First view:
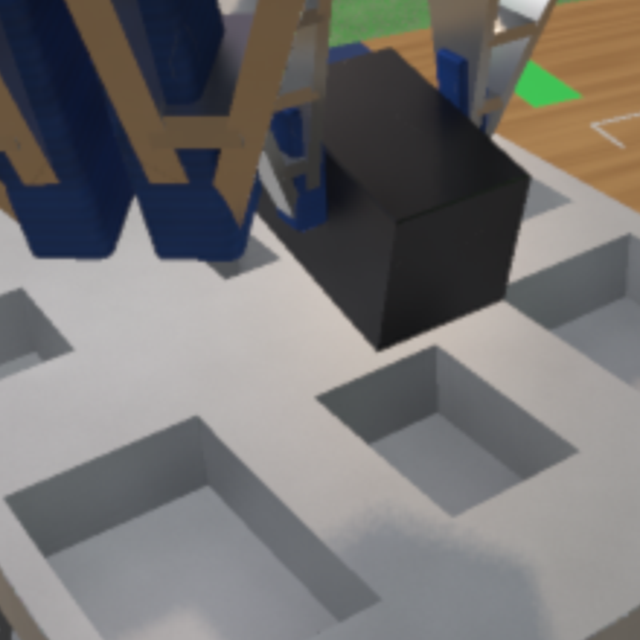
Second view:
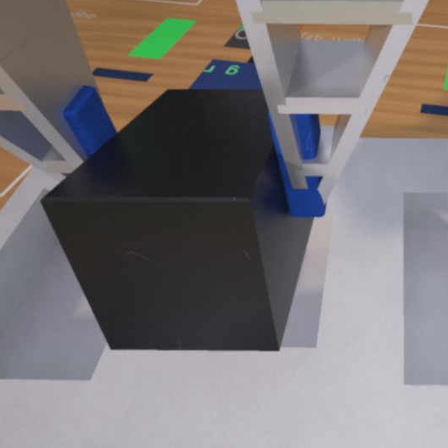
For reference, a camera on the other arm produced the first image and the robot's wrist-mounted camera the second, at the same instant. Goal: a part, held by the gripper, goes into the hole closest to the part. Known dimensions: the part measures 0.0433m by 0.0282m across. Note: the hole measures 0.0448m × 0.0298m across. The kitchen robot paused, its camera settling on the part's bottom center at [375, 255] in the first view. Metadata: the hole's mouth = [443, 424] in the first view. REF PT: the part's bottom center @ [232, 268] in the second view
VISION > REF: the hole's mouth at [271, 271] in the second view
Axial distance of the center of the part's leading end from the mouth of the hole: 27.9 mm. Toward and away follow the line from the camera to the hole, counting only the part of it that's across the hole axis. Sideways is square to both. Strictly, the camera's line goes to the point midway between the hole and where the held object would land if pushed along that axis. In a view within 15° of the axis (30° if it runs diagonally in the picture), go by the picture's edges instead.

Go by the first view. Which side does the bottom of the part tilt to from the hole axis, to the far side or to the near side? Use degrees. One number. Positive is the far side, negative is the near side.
11
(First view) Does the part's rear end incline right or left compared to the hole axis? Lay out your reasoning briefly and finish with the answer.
Bottom at [375, 255]
30 mm back along its center line: [393, 126]
If it were straight, that would be at [369, 109]
The difference has a component of 24.1 px right
At about 5.7 px/mm, that's 24.1 / 5.7 = 4.2 mm
Its rear end leans asin(4.2 / 30) = 8° that way, so its bottom points left
=> right
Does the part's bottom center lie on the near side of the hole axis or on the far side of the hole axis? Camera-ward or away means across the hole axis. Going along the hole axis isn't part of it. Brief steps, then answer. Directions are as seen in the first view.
The first view: bottom at [375, 255], hole at [443, 424]
The second view: bottom at [232, 268], hole at [271, 271]
Let g be the gap along the axis, d the offset away from the first view's camera, and s the offset to the right in the first view
s ≈ -11.5 mm
In the first view it looks 31.6 mm out along the axis: 0.79 g + 0.61 d + 0.02 s = 31.6
In the second view it looks 2.9 mm out along the axis: 0.62 g - 0.42 d + 0.66 s = 2.9
Solving: g = 27.8 mm, d = 16.1 mm
=> far side
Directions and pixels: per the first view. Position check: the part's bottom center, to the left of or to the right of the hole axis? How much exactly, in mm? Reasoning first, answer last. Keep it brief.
Bottom at [375, 255], hole at [443, 424]
Gap along the axis ≈ 27.9 mm
Pushed straight in, it lands at [381, 377]
Its miss has a component of 59.6 px left
Scale that way ≈ 5.16 px/mm
Offset = 59.6 / 5.16 = 11.6 mm
=> left, 11.6 mm
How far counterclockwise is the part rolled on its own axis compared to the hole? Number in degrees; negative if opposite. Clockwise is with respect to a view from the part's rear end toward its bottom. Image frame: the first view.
0
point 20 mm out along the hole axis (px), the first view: [440, 336]
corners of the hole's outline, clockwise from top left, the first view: [313, 397], [435, 343], [581, 451], [452, 518]
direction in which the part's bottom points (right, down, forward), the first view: [-0.22, 0.74, 0.64]
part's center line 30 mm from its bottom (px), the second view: [199, 132]
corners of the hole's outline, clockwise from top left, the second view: [235, 211], [333, 212], [316, 347], [193, 346]
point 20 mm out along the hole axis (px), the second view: [256, 222]
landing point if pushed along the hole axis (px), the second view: [259, 336]
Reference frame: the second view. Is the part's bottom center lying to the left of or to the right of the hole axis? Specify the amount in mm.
left, 8.0 mm
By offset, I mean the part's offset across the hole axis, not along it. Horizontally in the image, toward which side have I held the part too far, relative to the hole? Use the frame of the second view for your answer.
The left.
